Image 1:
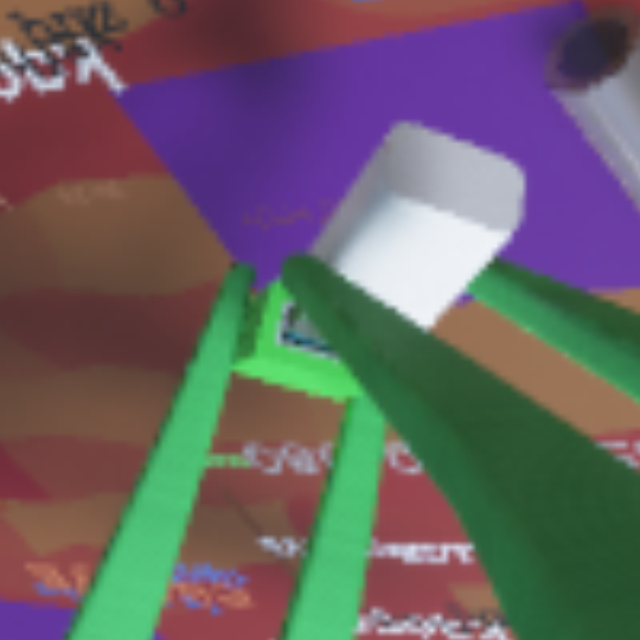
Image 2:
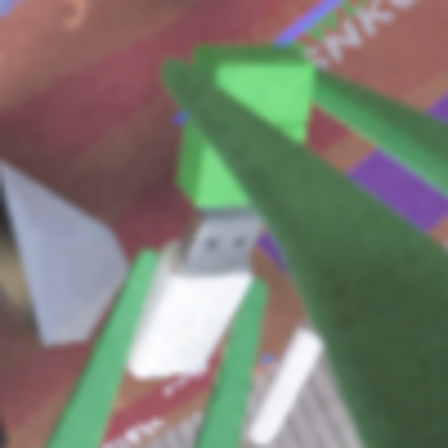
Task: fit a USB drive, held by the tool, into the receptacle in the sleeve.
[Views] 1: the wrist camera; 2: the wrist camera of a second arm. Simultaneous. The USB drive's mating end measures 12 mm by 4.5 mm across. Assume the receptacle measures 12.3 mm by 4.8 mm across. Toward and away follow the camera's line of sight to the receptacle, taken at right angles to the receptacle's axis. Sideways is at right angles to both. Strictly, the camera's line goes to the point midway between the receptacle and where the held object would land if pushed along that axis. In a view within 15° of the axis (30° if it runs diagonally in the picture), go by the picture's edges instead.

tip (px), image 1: (333, 332)
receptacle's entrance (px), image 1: (328, 334)
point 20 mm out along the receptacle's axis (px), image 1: (364, 317)
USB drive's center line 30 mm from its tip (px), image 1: (423, 218)
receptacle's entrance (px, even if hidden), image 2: (234, 190)
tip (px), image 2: (232, 209)
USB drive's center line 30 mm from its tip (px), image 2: (178, 323)
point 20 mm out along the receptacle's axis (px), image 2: (216, 295)
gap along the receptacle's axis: 3.5 mm
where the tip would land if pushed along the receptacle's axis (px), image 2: (235, 190)
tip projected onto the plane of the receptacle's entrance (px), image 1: (327, 334)

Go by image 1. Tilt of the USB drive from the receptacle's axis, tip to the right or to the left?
left

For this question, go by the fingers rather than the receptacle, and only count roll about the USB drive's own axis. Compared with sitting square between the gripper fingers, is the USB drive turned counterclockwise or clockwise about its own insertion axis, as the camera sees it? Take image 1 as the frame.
Clockwise

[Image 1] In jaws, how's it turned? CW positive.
+24°

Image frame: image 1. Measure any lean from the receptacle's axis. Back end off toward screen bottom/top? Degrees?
Toward screen top, 18°

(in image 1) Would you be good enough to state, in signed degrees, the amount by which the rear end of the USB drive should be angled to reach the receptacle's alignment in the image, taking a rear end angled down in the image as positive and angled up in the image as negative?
+18°
